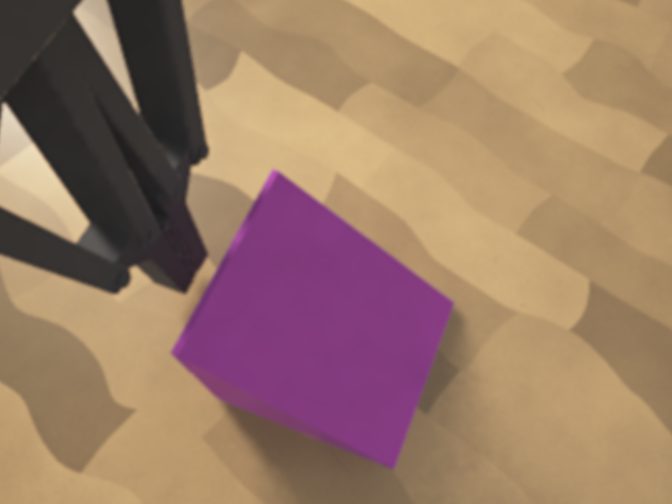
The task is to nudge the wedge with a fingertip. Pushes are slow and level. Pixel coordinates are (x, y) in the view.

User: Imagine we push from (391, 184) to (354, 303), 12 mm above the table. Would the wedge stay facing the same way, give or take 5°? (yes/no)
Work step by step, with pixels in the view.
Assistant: In the view, it goes mostly down.
The center of mass is at (310, 324). Projected to the push's height, it's at (311, 328).
The push's line passes right of the center of mass.
Pushing down, right of the center of mass, turns it clockwise.
Answer: no
